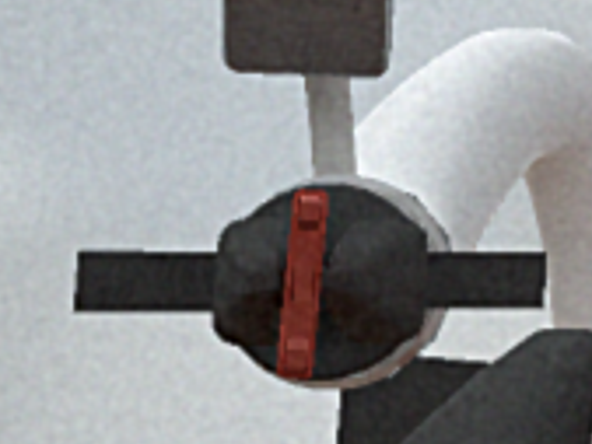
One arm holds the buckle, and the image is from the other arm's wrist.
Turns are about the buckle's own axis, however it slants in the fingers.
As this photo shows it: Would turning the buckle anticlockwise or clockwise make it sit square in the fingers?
anticlockwise
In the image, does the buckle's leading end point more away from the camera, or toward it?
toward
